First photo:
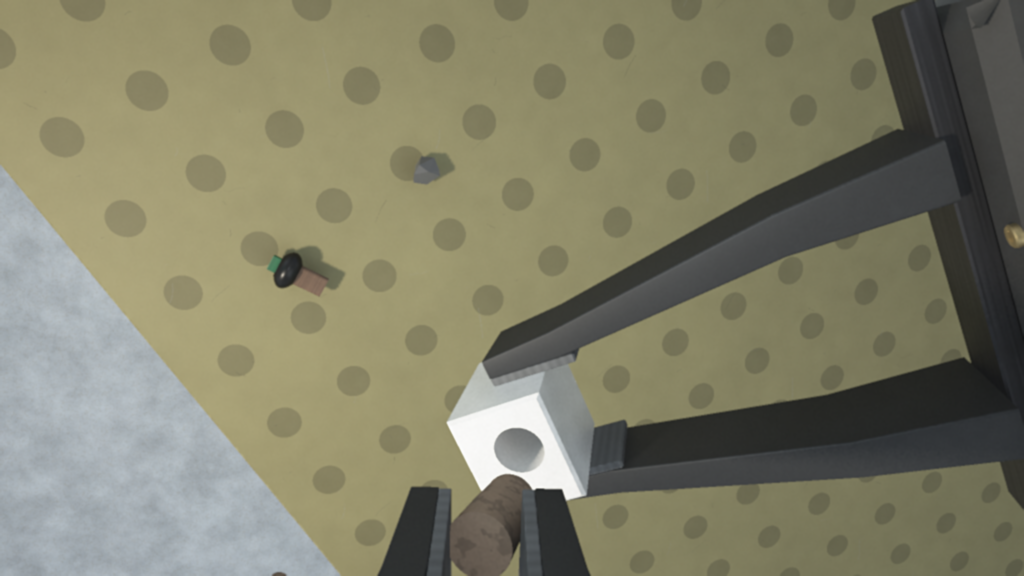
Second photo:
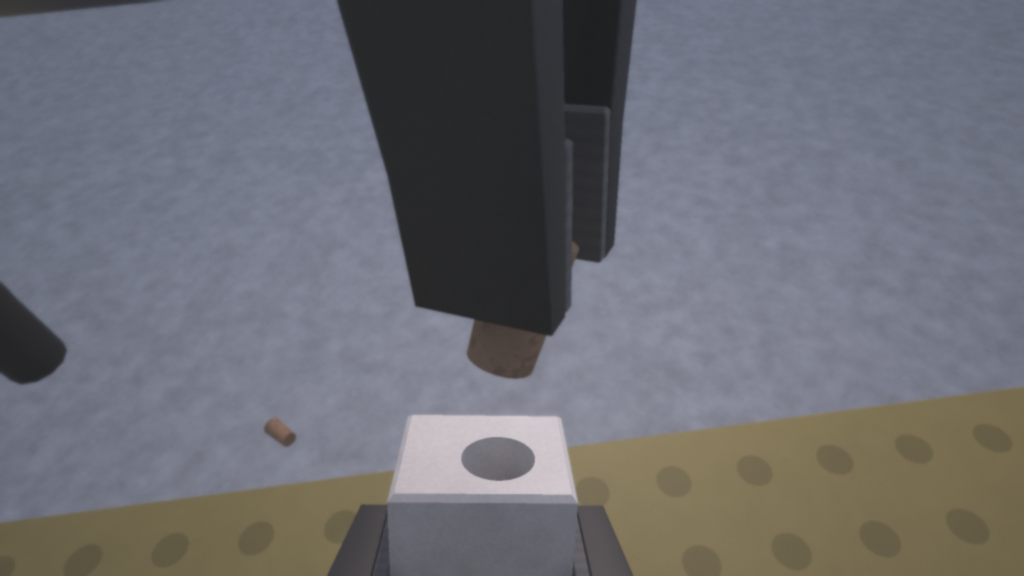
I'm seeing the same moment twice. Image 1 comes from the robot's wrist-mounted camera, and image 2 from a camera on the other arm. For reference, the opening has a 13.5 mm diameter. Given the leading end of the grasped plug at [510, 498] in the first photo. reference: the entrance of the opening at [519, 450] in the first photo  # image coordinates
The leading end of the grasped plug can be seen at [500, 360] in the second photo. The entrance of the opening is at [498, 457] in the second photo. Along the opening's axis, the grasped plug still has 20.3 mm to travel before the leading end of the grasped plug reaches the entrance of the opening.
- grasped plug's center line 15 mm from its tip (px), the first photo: [490, 528]
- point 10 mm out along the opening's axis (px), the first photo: [512, 473]
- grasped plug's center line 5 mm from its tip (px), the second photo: [508, 334]
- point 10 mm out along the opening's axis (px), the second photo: [499, 409]
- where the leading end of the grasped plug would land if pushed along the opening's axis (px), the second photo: [497, 463]
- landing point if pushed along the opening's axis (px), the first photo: [525, 449]

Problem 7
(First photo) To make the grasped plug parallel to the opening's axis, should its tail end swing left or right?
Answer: right

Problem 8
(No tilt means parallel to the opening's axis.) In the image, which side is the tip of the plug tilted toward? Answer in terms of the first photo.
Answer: Right

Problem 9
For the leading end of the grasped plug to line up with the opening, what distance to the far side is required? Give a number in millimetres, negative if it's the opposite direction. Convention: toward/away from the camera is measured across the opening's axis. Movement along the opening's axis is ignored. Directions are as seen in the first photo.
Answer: 1

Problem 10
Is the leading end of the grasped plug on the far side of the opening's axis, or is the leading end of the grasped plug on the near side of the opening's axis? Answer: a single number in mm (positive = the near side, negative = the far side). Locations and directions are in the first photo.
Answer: 1

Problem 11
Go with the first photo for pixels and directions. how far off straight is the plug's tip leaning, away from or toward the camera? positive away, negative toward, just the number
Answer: +11°
